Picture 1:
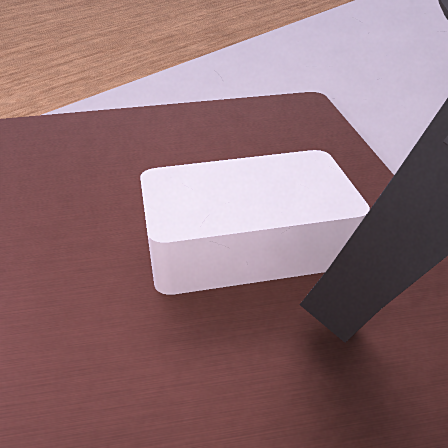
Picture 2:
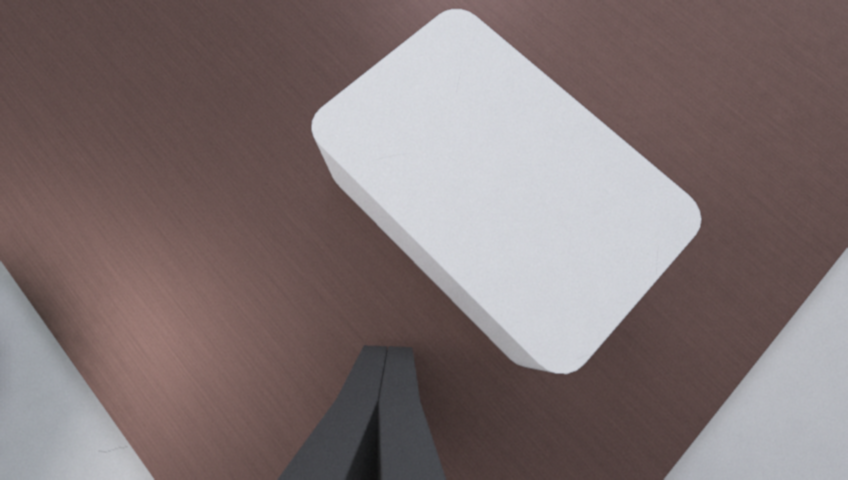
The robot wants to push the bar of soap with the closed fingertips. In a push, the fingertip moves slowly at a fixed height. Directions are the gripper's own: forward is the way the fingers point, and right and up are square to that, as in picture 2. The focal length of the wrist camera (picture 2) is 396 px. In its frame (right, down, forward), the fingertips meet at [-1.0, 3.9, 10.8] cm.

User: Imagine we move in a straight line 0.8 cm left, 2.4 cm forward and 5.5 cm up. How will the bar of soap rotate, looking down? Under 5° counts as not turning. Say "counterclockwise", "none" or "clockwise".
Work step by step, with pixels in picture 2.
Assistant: The push goes from [386, 382] to [371, 178].
In picture 2, it goes mostly up.
The center of mass is at [493, 188]. Projected to the push's height, it's at [488, 197].
The push's line passes left of the center of mass.
Pushing up, left of the center of mass, turns it clockwise.
Answer: clockwise

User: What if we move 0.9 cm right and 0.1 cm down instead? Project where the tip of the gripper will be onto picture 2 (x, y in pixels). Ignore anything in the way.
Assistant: [418, 388]

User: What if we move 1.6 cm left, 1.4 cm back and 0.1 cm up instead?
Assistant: [315, 406]
